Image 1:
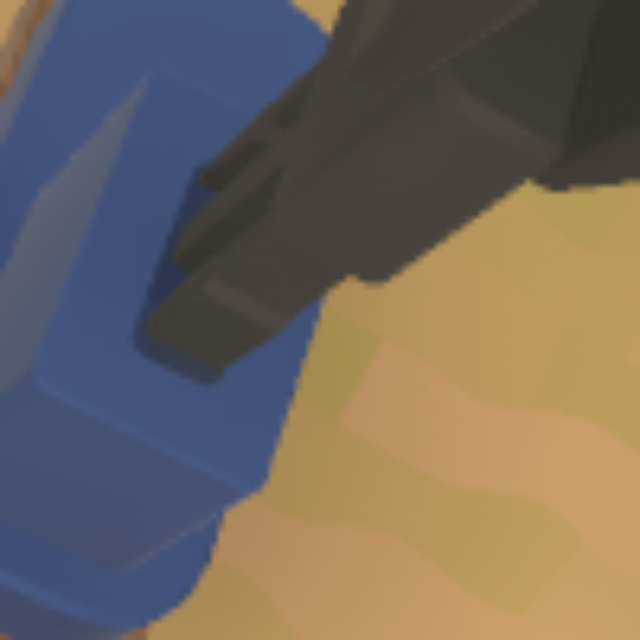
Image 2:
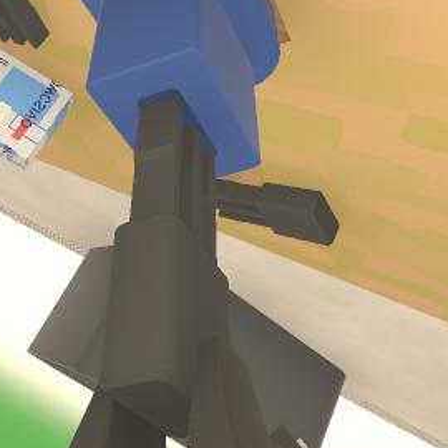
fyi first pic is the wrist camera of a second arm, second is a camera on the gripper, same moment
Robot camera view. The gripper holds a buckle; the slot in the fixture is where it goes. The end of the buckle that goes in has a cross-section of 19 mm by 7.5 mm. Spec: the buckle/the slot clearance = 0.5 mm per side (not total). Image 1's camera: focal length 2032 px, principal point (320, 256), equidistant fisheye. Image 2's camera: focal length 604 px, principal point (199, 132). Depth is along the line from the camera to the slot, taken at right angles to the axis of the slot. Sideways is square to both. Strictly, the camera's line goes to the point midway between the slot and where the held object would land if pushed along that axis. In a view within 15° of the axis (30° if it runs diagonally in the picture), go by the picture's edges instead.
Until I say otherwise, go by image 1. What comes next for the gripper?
It's lined up and straight, so guide it straight in.

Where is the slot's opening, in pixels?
(207, 271)

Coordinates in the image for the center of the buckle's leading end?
(212, 267)

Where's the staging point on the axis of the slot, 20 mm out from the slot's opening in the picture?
(319, 176)

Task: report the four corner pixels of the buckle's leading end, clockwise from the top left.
(204, 165), (278, 206), (222, 372), (142, 331)

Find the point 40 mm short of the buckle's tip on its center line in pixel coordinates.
(465, 53)

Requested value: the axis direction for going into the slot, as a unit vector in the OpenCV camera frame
[-0.47, 0.37, 0.80]

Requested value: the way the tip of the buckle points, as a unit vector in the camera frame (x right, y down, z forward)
[-0.47, 0.37, 0.80]

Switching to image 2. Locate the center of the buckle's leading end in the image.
(178, 133)

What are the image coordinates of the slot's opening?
(178, 129)

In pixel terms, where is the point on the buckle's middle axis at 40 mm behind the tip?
(172, 343)

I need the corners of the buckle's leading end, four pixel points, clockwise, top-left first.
(139, 109), (177, 97), (215, 155), (179, 166)

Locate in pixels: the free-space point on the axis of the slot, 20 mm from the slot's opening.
(176, 218)

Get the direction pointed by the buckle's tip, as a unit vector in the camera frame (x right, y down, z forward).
[0.00, -0.73, 0.68]

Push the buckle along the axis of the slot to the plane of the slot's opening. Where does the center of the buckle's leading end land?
(178, 129)

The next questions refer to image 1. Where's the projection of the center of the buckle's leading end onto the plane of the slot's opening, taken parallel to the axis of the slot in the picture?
(207, 271)
